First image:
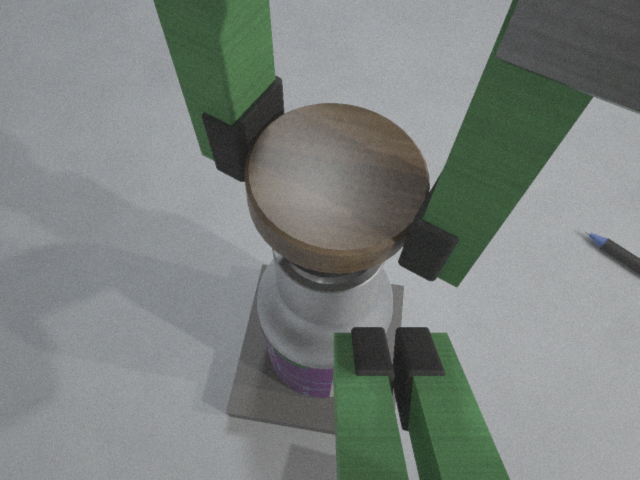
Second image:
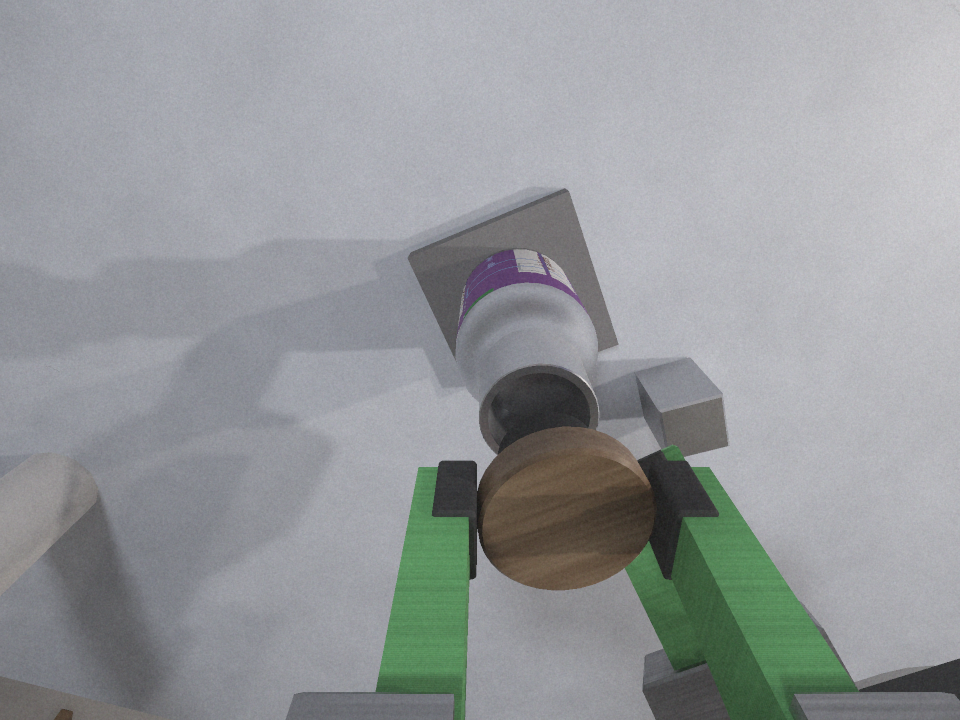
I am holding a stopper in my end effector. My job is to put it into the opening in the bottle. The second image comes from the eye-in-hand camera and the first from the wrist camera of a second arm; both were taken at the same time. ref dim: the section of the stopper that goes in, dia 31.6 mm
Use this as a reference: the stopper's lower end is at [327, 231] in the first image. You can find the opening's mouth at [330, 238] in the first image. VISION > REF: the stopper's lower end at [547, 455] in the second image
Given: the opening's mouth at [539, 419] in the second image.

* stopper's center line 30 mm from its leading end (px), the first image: [338, 170]
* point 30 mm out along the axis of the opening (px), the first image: [334, 183]
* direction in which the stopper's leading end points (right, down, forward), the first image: [-0.07, 0.46, 0.88]
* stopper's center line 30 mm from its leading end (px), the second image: [568, 525]
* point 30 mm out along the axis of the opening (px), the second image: [550, 477]
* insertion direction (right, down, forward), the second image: [0.00, -0.41, 0.91]
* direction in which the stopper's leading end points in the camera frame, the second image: [-0.06, -0.41, 0.91]
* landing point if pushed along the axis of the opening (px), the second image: [542, 432]
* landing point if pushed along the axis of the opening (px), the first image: [326, 251]
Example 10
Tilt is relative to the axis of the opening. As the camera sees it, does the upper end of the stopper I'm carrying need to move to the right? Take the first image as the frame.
No
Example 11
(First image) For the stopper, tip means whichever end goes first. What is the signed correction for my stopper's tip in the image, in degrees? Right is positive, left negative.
3°
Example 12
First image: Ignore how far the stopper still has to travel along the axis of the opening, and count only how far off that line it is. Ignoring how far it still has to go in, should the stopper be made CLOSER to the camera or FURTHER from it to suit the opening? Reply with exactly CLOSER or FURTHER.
FURTHER
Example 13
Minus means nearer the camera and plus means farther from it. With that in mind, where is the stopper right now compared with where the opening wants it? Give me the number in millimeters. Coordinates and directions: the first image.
-4.9 mm
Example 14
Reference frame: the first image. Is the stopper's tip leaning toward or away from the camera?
It's leaning away from the camera.
